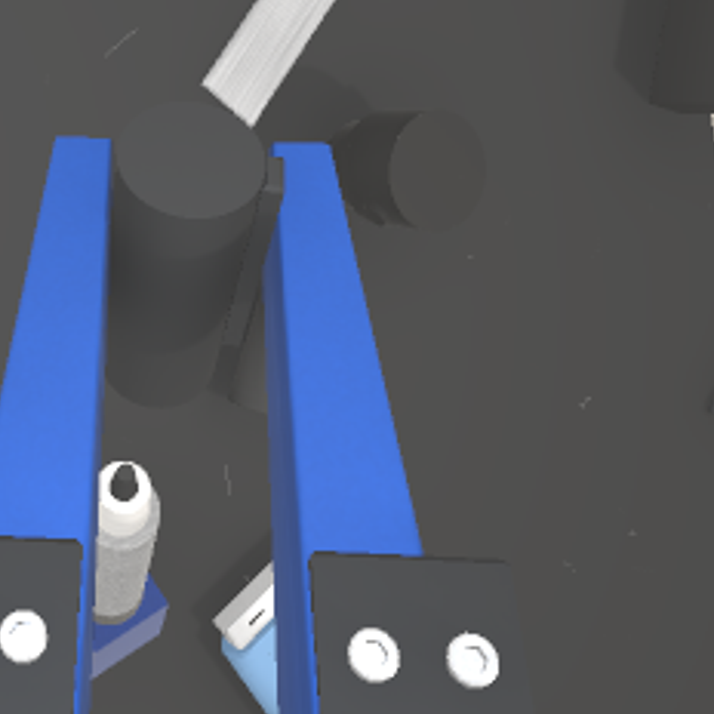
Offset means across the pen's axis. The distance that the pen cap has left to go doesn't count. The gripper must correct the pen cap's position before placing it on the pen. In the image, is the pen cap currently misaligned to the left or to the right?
To the right
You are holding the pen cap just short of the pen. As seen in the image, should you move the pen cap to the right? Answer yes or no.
No
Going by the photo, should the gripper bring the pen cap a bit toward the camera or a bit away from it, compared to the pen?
A bit away from the camera, 9.6 mm.
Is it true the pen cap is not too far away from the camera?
Yes
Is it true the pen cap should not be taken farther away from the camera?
No
